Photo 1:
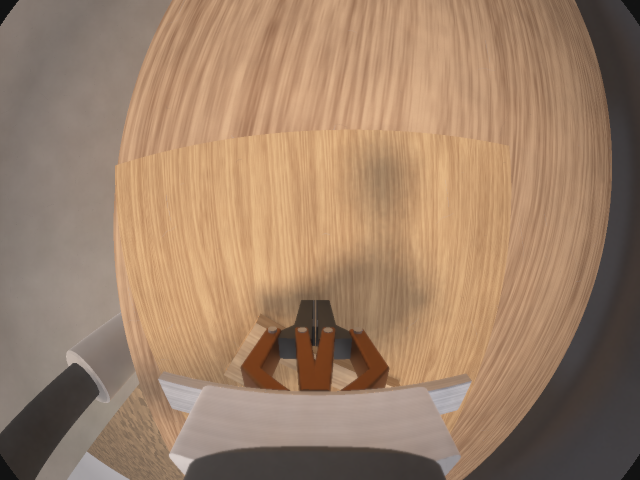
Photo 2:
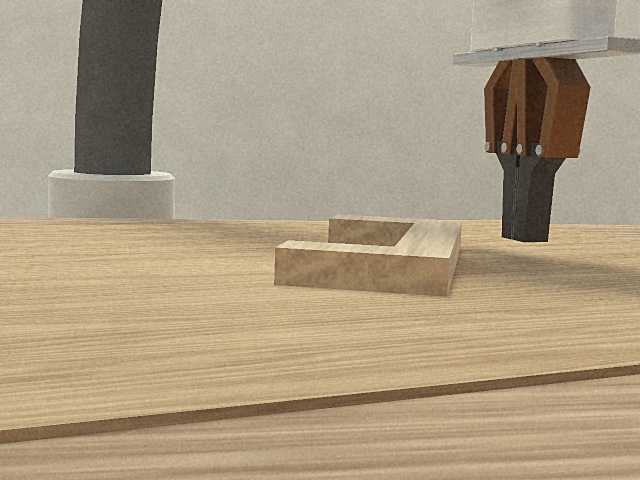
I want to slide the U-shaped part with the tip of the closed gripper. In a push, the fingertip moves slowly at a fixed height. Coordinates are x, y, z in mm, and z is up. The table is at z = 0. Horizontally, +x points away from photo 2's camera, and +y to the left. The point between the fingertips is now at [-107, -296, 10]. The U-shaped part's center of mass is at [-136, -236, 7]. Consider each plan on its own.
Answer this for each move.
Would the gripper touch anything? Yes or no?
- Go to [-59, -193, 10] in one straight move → Yes
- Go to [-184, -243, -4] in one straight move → Yes
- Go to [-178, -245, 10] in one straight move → Yes
